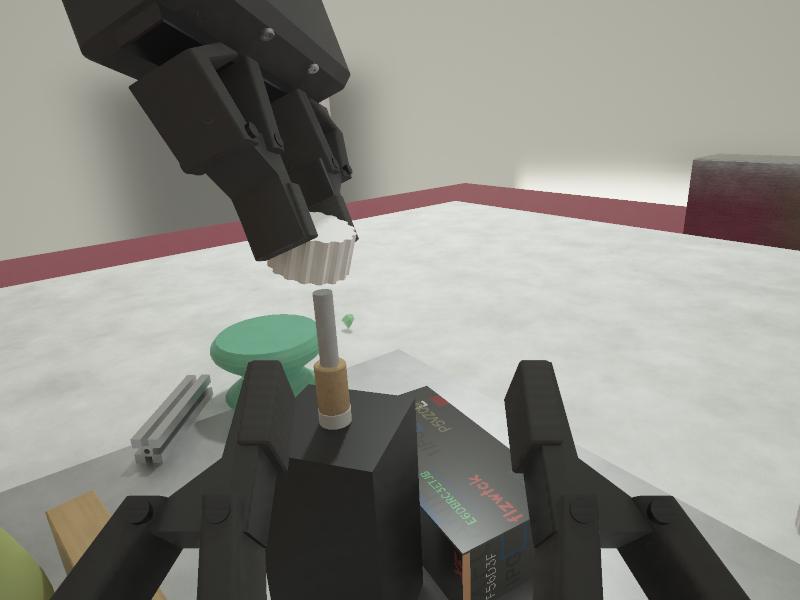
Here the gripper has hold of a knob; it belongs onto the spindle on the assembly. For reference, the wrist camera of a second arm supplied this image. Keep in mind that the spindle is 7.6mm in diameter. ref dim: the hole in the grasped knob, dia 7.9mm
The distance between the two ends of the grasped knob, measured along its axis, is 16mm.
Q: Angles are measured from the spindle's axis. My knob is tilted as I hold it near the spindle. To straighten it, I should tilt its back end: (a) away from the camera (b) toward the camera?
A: a
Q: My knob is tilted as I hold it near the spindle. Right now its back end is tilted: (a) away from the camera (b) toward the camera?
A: b
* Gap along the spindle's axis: 10.2 mm
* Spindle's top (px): (322, 292)
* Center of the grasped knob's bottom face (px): (308, 266)
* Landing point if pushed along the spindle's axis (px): (311, 292)
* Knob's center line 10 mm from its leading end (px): (312, 241)
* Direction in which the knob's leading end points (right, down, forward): [-0.21, 0.87, 0.44]
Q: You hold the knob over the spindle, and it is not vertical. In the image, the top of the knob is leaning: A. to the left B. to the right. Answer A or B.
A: B
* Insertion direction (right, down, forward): [0.05, 0.94, 0.34]
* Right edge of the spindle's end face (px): (332, 291)
